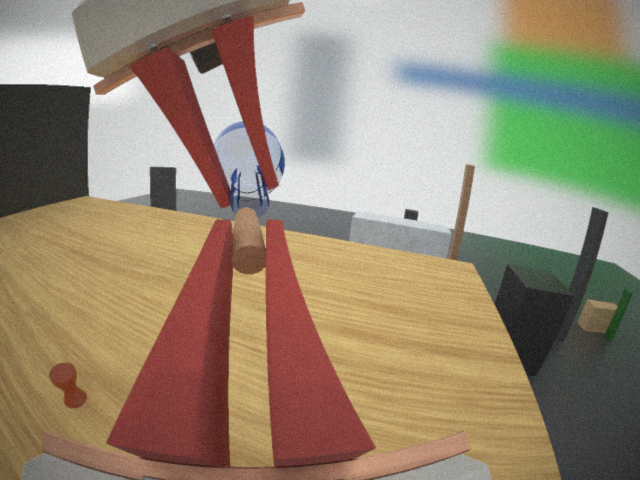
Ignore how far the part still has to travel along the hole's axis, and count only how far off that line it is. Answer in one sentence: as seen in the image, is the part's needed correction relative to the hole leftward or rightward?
Its needed correction is rightward.

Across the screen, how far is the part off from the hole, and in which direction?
2.2 mm to the left

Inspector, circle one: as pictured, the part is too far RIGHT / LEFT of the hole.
Left
